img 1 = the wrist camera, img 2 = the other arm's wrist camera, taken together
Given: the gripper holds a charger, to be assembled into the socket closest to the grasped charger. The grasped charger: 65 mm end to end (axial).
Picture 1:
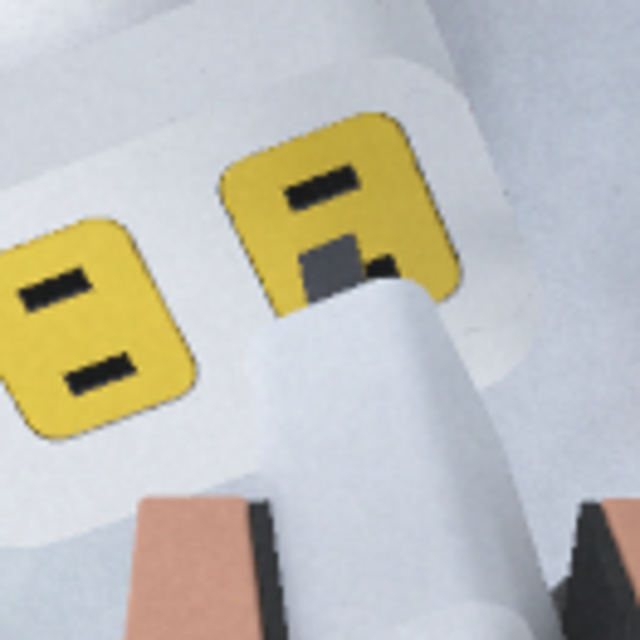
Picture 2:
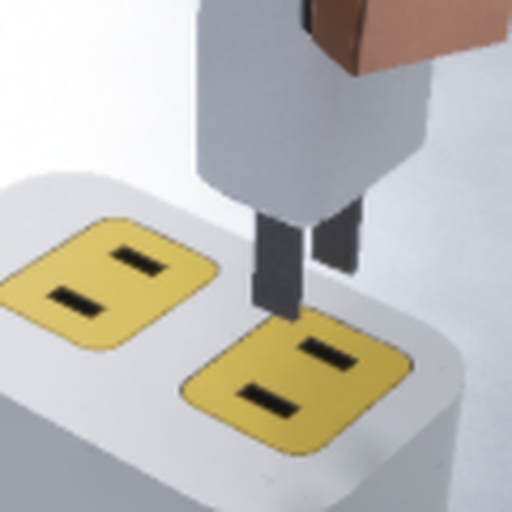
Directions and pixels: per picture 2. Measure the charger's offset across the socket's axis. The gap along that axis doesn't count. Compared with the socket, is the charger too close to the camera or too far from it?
Too far
